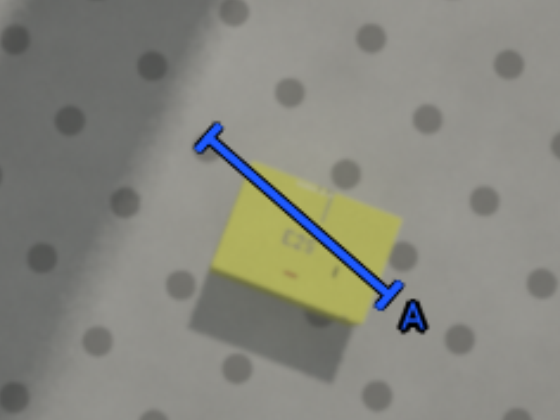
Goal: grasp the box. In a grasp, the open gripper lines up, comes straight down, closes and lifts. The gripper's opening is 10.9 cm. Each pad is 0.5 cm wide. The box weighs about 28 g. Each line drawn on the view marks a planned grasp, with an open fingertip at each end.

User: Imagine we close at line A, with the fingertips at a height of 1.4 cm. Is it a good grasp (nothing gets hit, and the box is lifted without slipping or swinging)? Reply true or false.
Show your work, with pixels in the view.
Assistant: Open fingertips: (208, 137) and (389, 295)
Way in: clear.
The fingers overlap it by 1.8 cm from their tips.
Width at the pads: 7.5 cm
Once gripped, the pads press on it about 10° from head-on.
Weight: about 28 g
Center of mass: (301, 246), 1.2 cm horizontally from the middle of where it's gripped
The pads can hold that.
Answer: true
